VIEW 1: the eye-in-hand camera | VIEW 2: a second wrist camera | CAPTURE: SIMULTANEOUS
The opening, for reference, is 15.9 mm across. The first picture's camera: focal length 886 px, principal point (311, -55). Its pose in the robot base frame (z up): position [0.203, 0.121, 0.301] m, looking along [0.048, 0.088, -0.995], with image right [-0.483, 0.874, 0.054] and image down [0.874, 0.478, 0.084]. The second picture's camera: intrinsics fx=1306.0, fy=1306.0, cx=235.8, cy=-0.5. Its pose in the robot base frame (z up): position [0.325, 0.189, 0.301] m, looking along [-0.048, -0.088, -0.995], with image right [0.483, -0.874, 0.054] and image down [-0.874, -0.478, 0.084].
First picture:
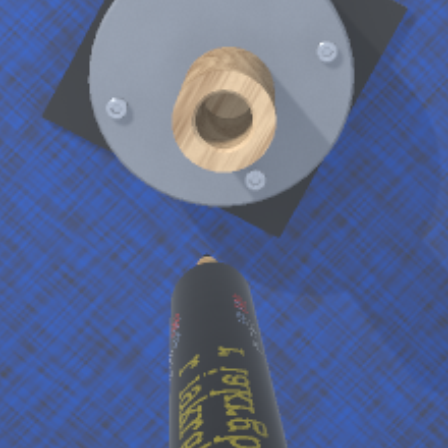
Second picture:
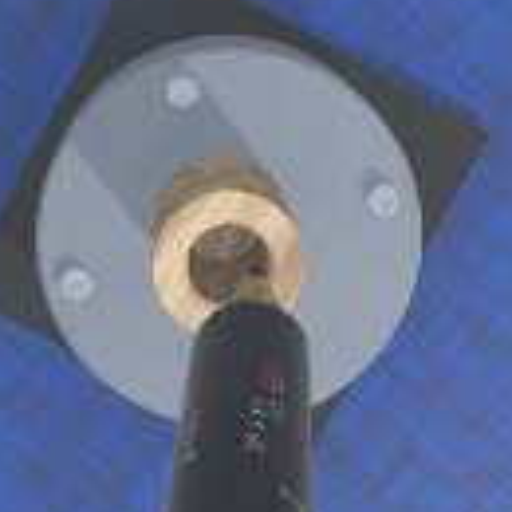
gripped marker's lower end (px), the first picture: (206, 257)
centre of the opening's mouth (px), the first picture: (224, 121)
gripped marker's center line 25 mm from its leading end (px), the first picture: (210, 298)
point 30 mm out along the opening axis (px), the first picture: (218, 156)
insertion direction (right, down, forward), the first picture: [-0.05, -0.08, 0.99]
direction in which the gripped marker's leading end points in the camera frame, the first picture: [-0.15, 0.03, 0.99]
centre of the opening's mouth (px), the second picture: (228, 266)
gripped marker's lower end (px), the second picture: (257, 270)
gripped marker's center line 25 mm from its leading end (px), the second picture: (251, 349)
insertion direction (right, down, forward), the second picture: [-0.05, -0.08, 0.99]
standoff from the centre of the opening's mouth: 53.1 mm
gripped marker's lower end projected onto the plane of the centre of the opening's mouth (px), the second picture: (237, 188)
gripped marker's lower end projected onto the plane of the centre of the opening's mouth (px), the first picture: (218, 174)
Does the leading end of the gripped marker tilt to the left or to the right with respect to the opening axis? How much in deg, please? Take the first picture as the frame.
5 deg left
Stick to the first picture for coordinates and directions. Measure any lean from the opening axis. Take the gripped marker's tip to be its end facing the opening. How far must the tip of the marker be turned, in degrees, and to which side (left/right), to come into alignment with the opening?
5 degrees, right
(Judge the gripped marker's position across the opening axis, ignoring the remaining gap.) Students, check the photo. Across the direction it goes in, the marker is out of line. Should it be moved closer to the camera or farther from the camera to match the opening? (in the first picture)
Closer
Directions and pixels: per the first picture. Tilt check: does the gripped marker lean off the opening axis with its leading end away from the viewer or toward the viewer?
away
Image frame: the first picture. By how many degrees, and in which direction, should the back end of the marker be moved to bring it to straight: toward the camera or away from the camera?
7°, away from the camera
